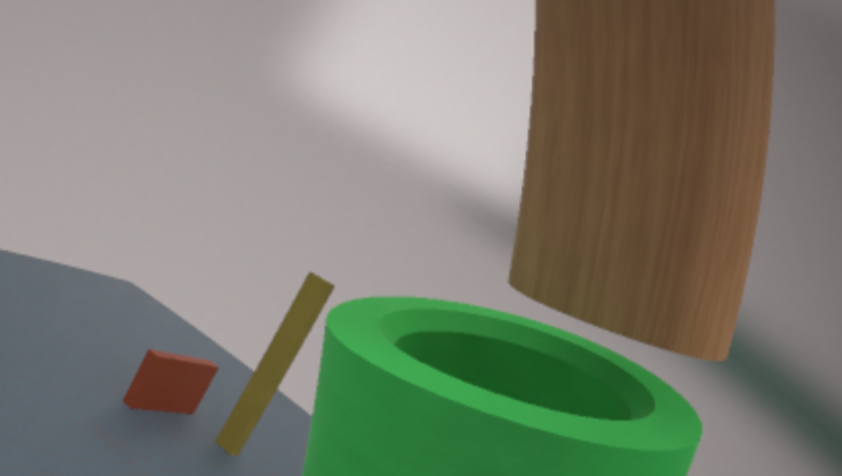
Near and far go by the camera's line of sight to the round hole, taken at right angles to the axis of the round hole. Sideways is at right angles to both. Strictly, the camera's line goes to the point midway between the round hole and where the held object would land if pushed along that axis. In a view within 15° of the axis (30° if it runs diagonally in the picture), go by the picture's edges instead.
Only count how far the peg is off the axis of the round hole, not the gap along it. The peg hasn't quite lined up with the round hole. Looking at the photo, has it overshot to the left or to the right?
It has overshot to the right.
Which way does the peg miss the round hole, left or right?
right
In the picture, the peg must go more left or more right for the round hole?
More left
